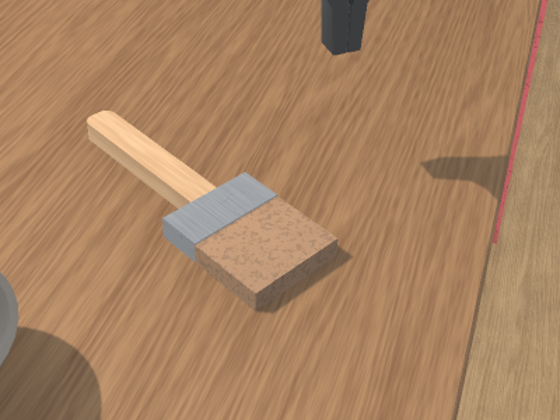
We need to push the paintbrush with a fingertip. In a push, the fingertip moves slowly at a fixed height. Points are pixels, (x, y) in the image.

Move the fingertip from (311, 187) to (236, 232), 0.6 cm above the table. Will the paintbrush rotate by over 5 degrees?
Yes.
